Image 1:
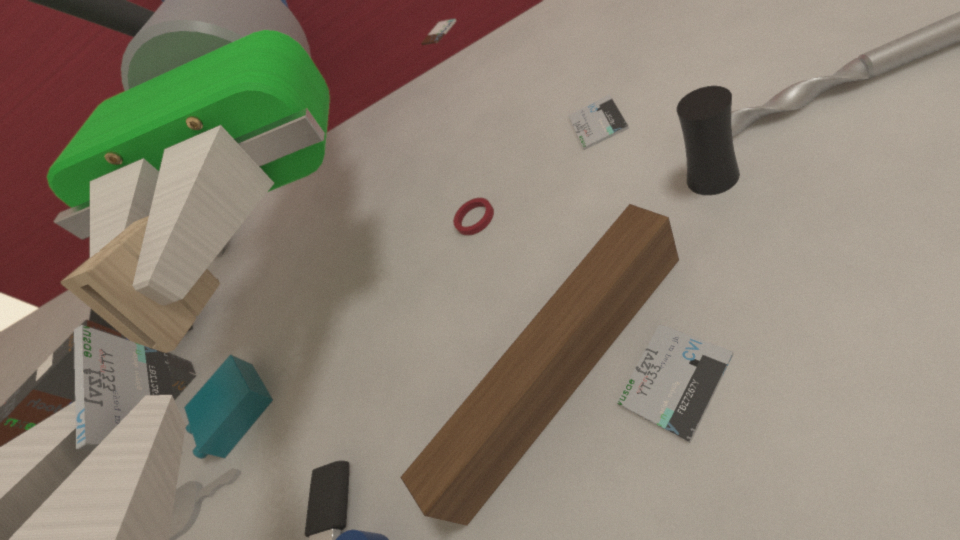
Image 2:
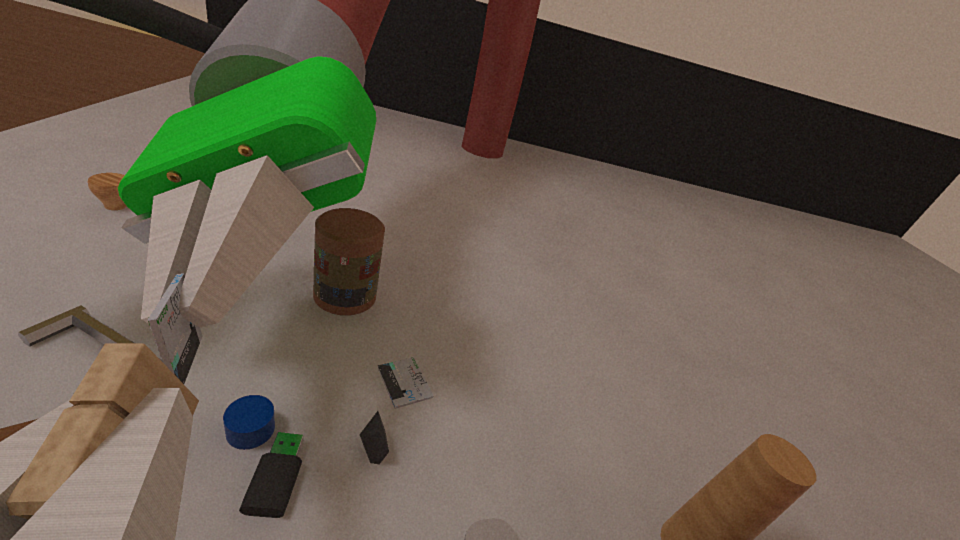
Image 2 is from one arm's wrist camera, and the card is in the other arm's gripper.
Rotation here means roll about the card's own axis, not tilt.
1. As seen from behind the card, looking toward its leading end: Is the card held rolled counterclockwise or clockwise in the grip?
Counterclockwise
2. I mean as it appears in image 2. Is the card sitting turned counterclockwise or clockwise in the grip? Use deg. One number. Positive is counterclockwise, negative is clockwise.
-21
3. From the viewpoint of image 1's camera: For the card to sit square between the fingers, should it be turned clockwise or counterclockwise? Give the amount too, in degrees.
Clockwise, 21 deg
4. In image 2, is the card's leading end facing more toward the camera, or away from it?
Toward
